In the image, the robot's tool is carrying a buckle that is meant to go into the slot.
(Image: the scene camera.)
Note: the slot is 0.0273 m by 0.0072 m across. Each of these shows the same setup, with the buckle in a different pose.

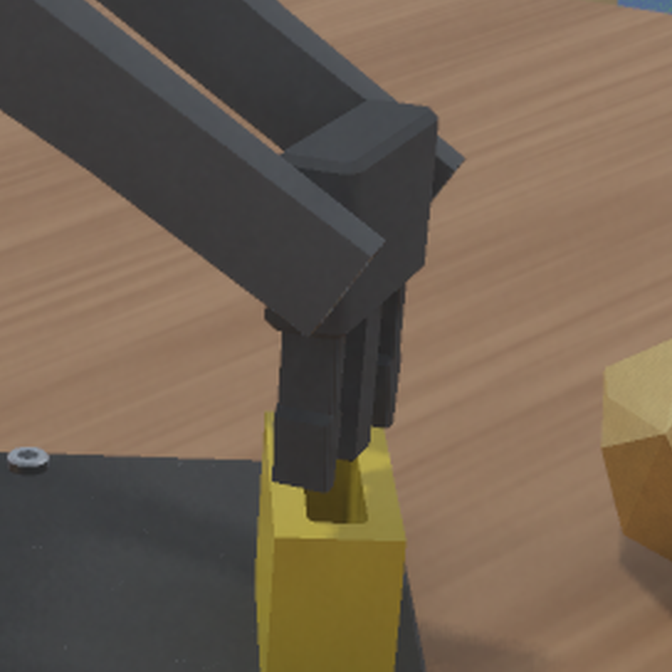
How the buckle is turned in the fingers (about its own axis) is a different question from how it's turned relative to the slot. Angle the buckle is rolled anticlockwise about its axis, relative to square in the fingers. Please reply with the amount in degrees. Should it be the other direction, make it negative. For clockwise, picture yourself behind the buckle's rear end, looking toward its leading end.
-4
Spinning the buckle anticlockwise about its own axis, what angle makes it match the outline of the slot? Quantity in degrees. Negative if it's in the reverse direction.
23
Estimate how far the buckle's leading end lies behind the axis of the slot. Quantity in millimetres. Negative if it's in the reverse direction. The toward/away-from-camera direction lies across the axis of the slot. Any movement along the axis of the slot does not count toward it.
-12
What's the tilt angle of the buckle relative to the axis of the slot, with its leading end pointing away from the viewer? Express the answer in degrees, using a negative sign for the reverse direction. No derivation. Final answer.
-3
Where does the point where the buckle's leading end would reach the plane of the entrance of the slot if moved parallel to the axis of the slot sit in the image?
[329, 518]
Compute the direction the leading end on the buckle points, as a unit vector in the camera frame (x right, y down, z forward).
[-0.04, 0.91, 0.41]
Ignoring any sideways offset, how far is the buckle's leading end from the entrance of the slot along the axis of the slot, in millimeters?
9 mm

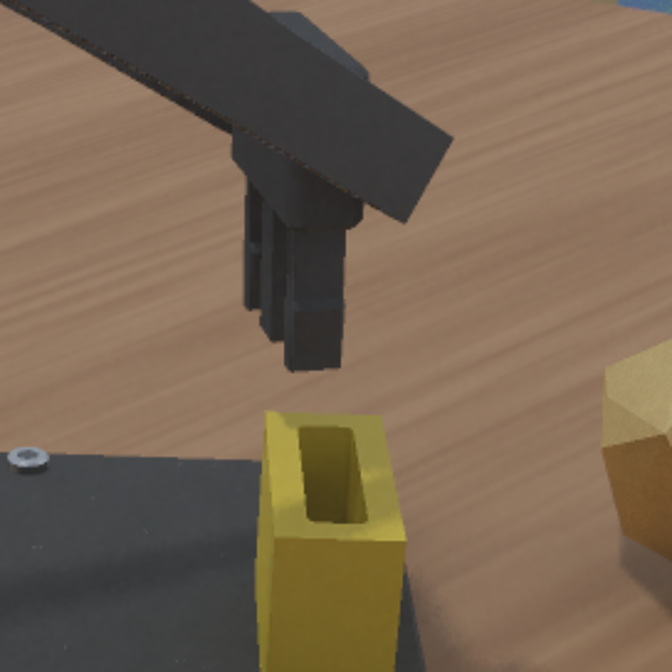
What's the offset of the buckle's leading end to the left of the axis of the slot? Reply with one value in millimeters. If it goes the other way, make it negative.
6
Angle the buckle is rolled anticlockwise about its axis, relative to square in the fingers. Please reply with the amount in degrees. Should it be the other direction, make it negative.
-18
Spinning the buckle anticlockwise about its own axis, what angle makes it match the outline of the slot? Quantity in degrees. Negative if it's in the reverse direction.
-13
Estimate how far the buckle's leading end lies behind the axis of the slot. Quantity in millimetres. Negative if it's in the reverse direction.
15
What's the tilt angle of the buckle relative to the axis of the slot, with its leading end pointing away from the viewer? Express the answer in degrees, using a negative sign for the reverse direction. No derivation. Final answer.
0
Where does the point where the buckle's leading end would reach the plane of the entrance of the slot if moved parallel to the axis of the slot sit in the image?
[284, 418]
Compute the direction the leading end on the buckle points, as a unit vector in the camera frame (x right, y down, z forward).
[0.00, 0.90, 0.45]
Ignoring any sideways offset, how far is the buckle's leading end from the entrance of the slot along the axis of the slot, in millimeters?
12 mm

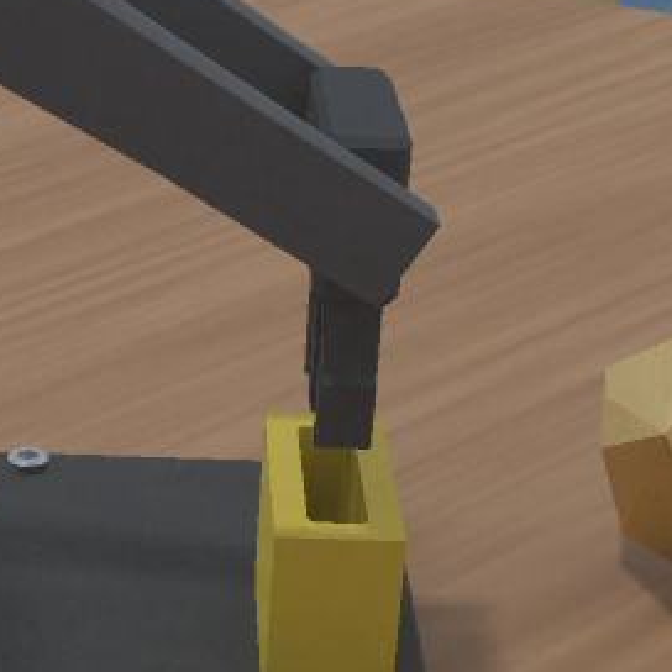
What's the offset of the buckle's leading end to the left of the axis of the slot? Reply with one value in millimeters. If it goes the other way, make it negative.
0
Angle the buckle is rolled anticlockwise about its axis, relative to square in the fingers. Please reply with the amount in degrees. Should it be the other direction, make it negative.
0
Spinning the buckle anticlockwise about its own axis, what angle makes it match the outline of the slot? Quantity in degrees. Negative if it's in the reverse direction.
0
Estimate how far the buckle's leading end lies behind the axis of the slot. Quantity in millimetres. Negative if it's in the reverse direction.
0
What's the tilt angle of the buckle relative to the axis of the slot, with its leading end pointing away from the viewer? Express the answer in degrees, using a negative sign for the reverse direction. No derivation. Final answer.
0
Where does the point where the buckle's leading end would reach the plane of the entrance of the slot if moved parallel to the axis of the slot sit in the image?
[331, 472]
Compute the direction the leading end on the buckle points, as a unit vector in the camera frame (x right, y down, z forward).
[-0.03, 0.89, 0.45]
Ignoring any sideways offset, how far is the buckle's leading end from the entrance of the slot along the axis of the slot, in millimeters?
9 mm

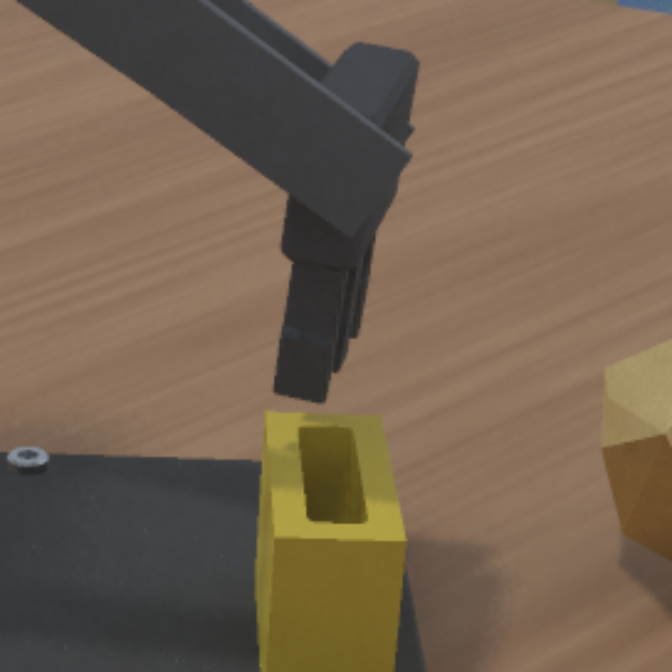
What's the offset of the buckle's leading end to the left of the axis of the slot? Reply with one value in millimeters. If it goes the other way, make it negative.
3
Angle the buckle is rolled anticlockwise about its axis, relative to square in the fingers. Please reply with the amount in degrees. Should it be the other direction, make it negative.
-7
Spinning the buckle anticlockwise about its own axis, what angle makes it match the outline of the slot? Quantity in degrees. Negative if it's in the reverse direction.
15
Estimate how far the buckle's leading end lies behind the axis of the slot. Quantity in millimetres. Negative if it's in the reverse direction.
17
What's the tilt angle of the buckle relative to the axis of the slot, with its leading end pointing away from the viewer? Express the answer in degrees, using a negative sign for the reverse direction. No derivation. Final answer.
2
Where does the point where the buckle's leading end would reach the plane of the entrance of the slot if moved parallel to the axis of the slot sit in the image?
[313, 416]
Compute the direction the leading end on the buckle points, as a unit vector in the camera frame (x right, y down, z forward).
[-0.11, 0.87, 0.49]
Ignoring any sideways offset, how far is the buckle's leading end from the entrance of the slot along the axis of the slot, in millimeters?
8 mm

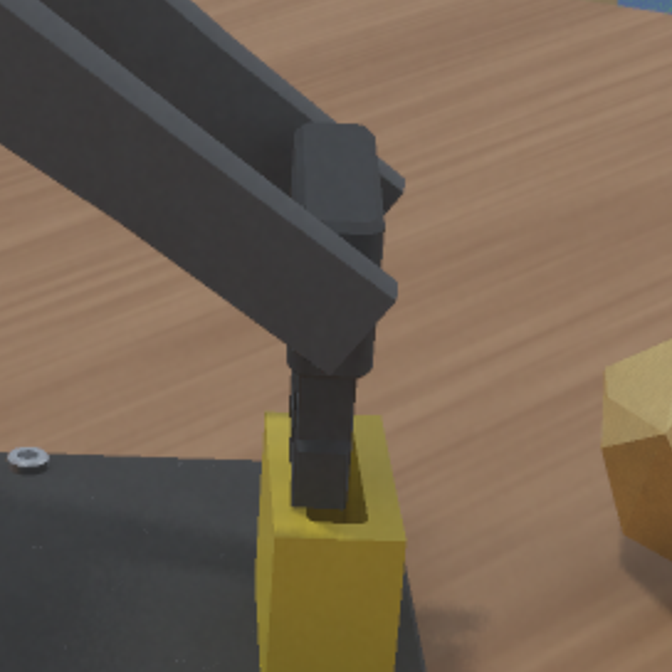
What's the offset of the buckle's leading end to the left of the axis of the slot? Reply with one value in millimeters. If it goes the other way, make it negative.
2
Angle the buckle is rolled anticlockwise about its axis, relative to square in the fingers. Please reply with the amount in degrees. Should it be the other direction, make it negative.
5
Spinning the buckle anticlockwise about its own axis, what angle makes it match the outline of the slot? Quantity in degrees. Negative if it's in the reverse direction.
2
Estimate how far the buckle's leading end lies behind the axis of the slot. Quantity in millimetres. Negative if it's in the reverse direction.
1
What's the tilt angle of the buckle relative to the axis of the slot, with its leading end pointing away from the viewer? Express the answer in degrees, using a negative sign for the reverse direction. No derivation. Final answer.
5
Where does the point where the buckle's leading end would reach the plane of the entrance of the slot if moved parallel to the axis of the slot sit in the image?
[315, 469]
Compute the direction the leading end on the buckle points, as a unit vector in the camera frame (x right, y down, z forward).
[-0.03, 0.85, 0.53]
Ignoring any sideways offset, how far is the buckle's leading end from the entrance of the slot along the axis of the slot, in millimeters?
2 mm

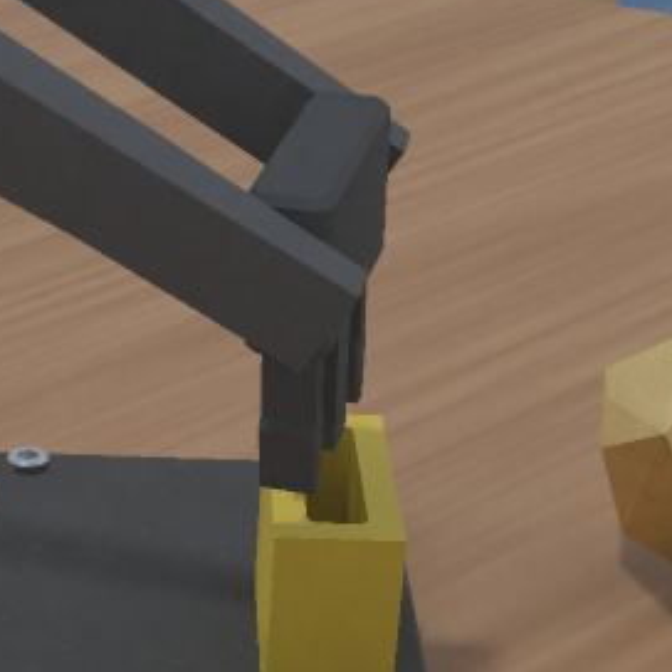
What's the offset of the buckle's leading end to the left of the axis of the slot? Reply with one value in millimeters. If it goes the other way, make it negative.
3
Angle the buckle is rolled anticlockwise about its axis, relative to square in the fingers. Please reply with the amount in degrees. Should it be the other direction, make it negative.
-5
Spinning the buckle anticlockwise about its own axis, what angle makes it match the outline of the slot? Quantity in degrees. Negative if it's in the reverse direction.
17
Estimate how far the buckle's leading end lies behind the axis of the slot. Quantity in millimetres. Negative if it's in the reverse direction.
-6
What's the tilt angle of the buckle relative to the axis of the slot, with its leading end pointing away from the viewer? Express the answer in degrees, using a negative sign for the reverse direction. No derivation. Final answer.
7
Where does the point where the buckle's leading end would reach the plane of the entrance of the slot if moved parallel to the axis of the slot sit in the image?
[308, 492]
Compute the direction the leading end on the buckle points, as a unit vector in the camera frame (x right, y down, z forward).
[0.01, 0.84, 0.55]
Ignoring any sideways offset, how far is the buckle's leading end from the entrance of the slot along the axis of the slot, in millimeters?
7 mm
